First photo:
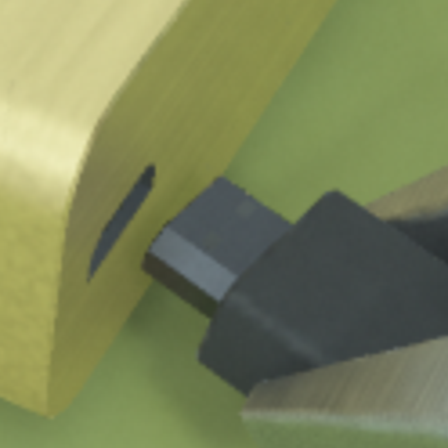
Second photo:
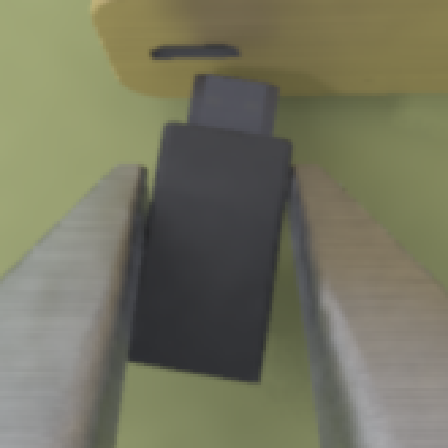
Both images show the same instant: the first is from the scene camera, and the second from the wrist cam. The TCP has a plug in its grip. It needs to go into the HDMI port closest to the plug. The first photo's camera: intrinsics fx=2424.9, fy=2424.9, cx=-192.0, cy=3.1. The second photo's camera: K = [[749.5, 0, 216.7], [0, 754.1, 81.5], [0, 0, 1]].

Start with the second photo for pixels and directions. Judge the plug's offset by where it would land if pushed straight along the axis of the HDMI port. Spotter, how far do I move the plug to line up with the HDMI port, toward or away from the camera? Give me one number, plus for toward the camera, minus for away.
+3.2 mm
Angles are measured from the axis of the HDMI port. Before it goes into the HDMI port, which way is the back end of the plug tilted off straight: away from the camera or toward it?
The back end is tilted 11° away from the camera.
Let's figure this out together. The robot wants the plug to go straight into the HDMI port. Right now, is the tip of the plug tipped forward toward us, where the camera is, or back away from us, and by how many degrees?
Forward toward us, 11 degrees.
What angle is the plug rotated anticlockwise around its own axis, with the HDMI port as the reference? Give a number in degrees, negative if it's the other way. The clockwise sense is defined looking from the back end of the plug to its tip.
-3
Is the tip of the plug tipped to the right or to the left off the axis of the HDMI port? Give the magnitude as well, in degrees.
9° right
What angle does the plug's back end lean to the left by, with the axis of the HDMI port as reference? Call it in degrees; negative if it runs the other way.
9
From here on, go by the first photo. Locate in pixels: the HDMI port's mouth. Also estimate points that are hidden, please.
(123, 216)
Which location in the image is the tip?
(185, 214)
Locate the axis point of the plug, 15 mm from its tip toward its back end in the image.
(316, 308)
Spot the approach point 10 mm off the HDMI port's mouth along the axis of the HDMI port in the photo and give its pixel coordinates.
(223, 256)
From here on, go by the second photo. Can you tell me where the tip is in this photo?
(237, 81)
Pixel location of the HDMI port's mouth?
(194, 51)
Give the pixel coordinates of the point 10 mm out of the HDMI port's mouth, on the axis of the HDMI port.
(193, 109)
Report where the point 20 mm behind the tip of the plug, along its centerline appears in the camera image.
(218, 203)
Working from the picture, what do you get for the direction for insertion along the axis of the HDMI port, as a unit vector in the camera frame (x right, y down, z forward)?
[0.00, -0.91, 0.41]
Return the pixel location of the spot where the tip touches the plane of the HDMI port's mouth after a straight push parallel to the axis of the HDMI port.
(236, 60)
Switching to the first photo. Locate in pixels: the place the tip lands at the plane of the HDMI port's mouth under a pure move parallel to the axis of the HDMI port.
(149, 200)
